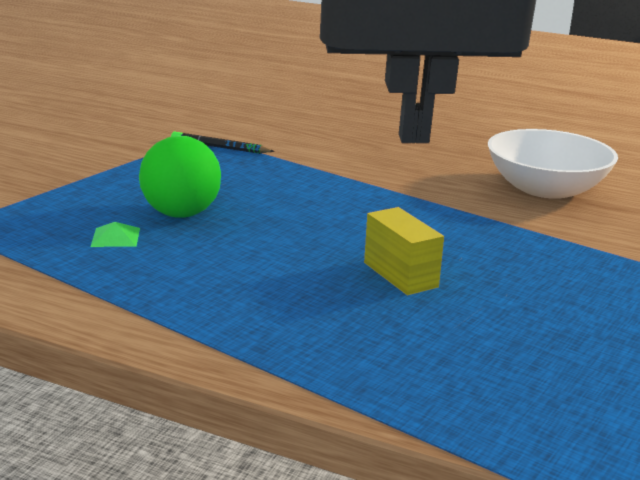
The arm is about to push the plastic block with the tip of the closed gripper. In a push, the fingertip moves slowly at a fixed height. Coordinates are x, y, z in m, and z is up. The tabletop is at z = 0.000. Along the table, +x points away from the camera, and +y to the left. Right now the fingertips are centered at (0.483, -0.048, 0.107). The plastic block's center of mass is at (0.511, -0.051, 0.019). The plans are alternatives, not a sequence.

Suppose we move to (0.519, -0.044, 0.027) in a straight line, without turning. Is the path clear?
No.

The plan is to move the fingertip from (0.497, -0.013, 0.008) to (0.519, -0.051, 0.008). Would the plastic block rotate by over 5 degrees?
Yes

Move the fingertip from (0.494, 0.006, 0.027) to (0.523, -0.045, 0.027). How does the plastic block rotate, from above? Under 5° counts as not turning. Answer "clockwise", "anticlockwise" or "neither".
clockwise

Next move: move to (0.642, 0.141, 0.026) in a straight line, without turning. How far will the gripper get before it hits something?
About 0.181 m

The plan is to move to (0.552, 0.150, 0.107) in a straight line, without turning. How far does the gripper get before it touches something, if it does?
All the way

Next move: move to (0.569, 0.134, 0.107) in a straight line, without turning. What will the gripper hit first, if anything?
Nothing

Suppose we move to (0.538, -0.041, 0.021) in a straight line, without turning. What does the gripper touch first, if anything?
The plastic block

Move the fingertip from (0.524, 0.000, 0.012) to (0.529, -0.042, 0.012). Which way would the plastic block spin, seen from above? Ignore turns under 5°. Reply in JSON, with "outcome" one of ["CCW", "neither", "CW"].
{"outcome": "CW"}

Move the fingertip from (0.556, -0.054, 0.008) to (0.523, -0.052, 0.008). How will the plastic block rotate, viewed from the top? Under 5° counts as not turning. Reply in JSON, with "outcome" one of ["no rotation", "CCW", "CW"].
{"outcome": "CCW"}

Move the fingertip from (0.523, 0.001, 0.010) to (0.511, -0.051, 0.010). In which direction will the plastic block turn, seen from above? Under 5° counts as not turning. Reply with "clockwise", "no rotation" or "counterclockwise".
clockwise

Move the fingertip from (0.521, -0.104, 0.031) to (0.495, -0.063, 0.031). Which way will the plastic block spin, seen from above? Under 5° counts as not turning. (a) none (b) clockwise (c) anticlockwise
b

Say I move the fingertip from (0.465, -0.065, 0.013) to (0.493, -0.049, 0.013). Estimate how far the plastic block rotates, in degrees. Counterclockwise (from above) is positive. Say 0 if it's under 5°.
-18
